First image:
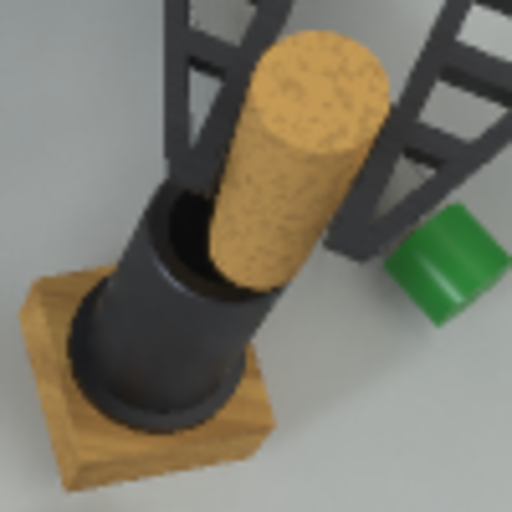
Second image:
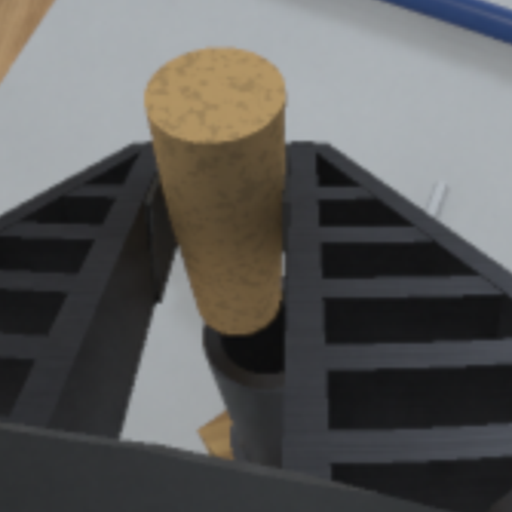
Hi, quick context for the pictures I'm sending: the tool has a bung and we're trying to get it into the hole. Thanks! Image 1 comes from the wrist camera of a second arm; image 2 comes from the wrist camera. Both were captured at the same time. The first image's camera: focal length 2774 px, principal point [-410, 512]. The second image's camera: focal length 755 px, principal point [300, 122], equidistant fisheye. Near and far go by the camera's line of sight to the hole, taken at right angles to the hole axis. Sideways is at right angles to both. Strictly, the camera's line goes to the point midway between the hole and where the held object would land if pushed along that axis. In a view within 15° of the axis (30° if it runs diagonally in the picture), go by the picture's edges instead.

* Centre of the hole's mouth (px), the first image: [226, 229]
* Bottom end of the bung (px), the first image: [258, 243]
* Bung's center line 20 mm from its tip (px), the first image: [291, 164]
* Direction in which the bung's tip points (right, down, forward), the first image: [0.05, 0.33, 0.94]
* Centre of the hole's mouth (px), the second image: [269, 330]
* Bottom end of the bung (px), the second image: [237, 298]
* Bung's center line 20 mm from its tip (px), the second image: [226, 201]
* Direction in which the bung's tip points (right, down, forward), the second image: [0.00, 0.72, 0.70]
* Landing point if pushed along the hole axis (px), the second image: [242, 316]
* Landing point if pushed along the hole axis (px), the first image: [248, 259]
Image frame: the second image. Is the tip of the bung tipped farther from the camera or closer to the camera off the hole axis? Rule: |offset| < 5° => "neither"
neither
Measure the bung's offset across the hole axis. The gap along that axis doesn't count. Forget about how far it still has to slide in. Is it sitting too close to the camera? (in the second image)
No
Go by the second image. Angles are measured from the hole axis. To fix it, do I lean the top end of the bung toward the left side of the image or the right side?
Left side
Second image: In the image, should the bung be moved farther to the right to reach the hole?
Yes
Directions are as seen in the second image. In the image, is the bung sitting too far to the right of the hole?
No
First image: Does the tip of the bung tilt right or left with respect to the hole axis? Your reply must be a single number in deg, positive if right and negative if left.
4
